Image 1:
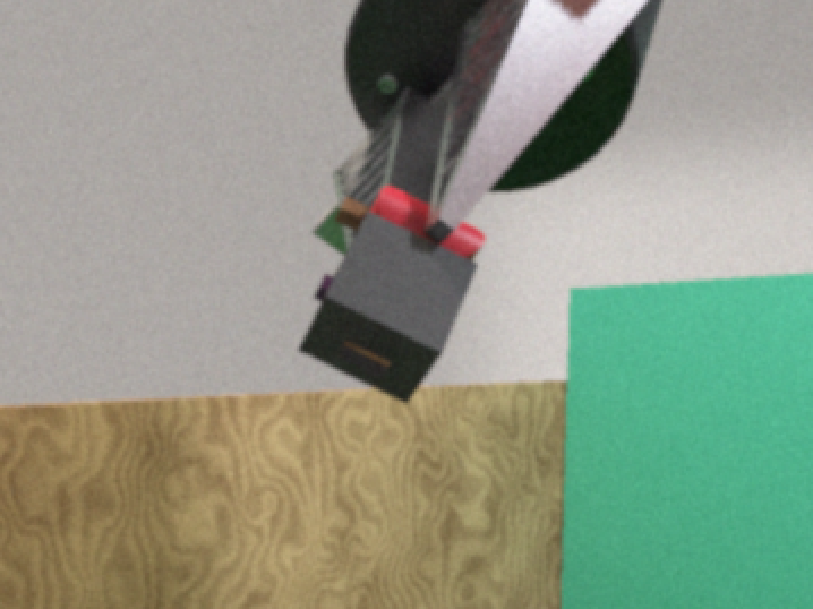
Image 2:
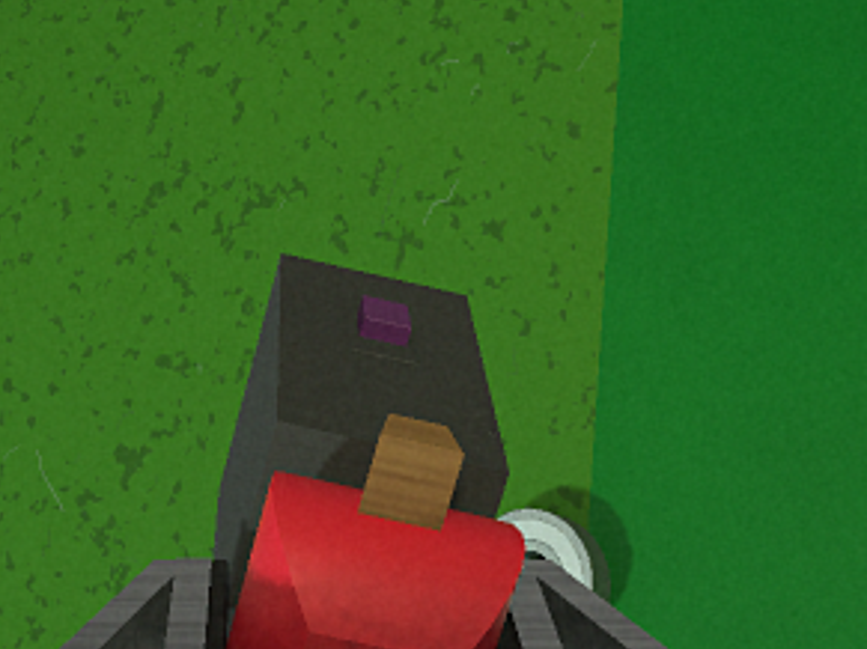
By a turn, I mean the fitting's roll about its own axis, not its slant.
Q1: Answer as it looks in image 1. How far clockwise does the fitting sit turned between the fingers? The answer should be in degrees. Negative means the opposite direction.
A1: -13

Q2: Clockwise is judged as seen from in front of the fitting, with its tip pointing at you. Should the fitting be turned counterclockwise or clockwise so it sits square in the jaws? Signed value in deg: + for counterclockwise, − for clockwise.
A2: -13

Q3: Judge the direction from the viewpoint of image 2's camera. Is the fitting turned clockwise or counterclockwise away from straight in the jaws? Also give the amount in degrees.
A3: clockwise, 13 degrees
